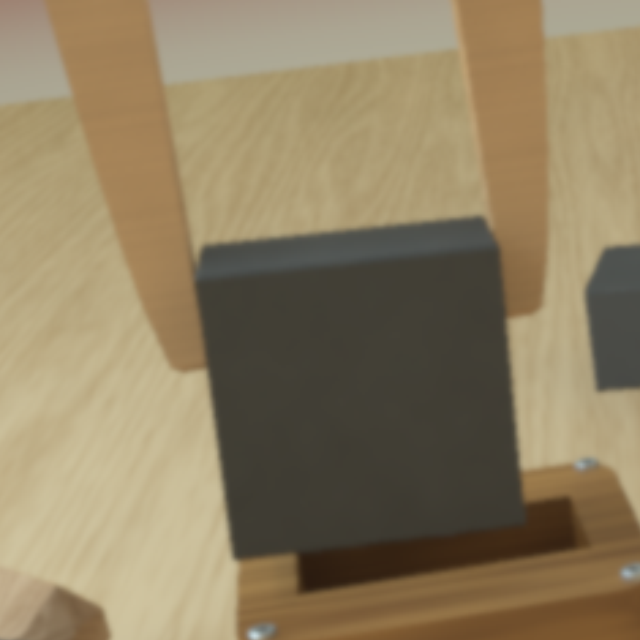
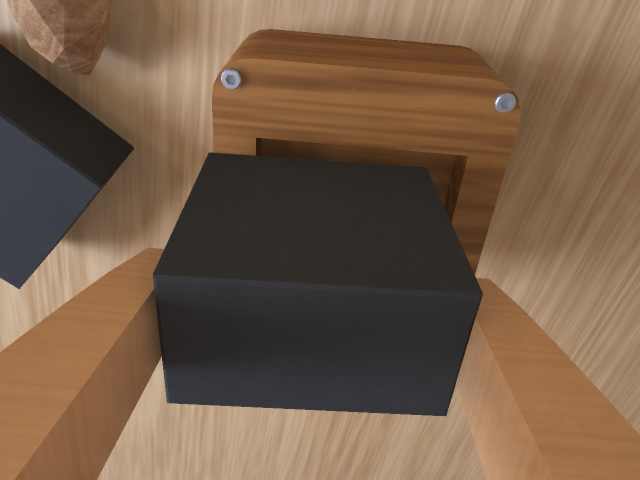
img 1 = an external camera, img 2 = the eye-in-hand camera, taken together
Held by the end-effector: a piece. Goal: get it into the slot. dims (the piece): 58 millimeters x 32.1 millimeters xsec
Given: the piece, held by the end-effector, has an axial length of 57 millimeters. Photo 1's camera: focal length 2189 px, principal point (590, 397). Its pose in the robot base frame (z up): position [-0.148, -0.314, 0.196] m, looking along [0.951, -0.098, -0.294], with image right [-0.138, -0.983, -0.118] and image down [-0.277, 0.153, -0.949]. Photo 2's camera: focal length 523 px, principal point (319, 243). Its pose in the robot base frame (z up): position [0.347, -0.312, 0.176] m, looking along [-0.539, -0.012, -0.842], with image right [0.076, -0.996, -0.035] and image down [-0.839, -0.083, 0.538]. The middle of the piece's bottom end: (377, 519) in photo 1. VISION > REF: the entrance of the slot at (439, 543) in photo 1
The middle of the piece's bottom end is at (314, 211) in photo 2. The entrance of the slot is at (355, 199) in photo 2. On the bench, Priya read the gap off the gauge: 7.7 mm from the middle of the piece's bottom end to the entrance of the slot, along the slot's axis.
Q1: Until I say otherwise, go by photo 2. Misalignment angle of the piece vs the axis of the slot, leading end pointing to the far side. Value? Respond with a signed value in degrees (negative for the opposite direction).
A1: +0.9
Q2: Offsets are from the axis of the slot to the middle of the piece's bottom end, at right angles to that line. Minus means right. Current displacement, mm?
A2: 11.8 mm
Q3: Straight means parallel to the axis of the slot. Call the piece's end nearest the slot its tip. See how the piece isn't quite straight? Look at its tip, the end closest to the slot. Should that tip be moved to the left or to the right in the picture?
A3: Right
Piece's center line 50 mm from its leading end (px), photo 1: (349, 280)
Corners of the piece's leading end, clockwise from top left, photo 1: (239, 512), (507, 480), (522, 526), (236, 561)
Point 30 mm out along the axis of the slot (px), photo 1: (418, 405)
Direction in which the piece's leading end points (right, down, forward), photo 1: [0.08, 0.96, 0.27]
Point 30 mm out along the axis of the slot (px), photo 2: (358, 256)
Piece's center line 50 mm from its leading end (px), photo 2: (313, 329)
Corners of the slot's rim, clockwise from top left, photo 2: (256, 137), (467, 155), (443, 254), (254, 239)
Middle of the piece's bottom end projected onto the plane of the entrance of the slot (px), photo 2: (315, 199)
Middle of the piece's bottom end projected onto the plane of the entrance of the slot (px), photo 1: (382, 554)
